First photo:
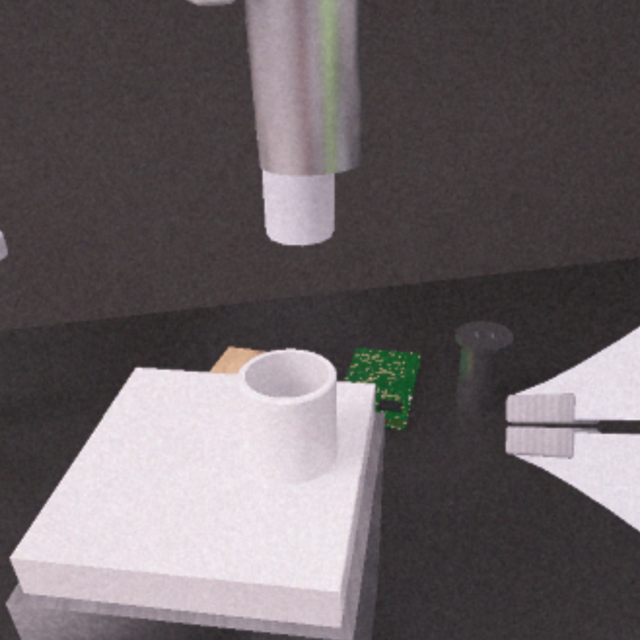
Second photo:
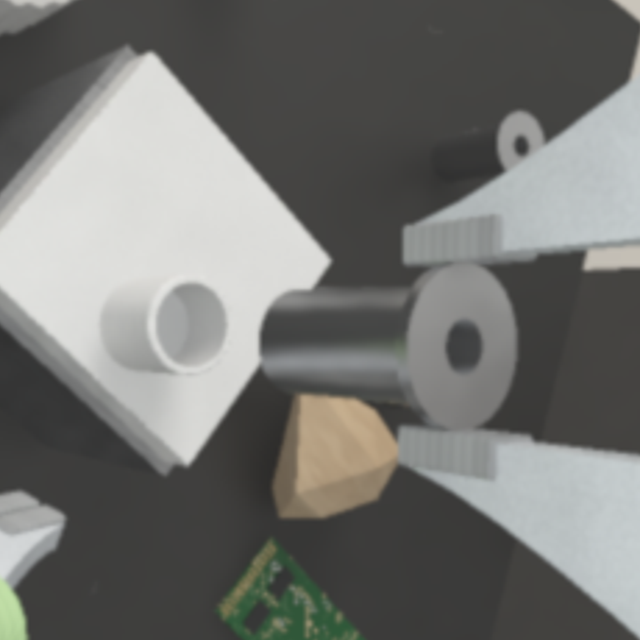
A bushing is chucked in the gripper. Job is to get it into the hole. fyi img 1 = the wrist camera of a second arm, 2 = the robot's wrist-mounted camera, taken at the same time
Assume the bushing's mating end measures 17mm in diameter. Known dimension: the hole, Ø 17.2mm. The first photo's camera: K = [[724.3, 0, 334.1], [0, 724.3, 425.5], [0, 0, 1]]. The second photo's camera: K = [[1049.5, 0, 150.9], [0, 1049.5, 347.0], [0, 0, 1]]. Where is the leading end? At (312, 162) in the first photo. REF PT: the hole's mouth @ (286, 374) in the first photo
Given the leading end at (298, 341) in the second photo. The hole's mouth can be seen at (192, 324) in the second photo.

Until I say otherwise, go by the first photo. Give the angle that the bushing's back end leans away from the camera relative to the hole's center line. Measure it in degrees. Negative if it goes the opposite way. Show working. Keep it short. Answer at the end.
If it were straight, the bushing would be seen about 73° from end-on
It's seen about 77° from end-on
Its back end leans 77 - 73 = 4° further from the camera, so its leading end points nearer to the camera
So: 4

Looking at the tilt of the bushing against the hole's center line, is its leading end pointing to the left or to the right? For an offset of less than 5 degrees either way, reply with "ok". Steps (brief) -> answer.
Leading end at (312, 162)
20 mm back along its center line: (303, 21)
If it were straight, that would be at (308, 22)
The difference has a component of 4.8 px to the left
At about 6.84 px/mm, that's 4.8 / 6.84 = 0.7 mm
Its back end leans asin(0.7 / 20) = 2° that way, so its leading end points to the right
So: ok

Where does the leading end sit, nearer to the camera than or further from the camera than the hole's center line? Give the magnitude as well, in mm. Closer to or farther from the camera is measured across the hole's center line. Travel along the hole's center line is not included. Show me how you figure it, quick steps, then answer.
The first photo: leading end at (312, 162), hole at (286, 374)
The second photo: leading end at (298, 341), hole at (192, 324)
Let g be the gap along the axis, d the offset away from the first photo's camera, and s the offset to the right in the first photo
s ≈ 6.1 mm
In the first photo it looks 34.0 mm out along the axis: 0.84 g + 0.54 d - 0.01 s = 34.0
In the second photo it looks 2.7 mm across the axis (down is positive): 0.49 d + 0.87 s = 2.7
Solving: g = 44.0 mm, d = -5.3 mm
So: 5.3 mm nearer

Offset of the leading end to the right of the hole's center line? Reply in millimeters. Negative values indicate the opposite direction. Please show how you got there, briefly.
Leading end at (312, 162), hole at (286, 374)
Gap along the axis ≈ 43.9 mm
Pushed straight in, it lands at (318, 387)
Its miss has a component of 30.5 px to the right
Scale that way ≈ 4.97 px/mm
Offset = 30.5 / 4.97 = 6.1 mm
So: 6.1
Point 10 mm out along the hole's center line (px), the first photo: (284, 331)
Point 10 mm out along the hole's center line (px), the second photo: (220, 325)
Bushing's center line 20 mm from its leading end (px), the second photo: (392, 344)
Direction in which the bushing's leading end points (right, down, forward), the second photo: [-0.57, -0.03, 0.82]
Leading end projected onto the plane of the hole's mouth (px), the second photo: (159, 338)
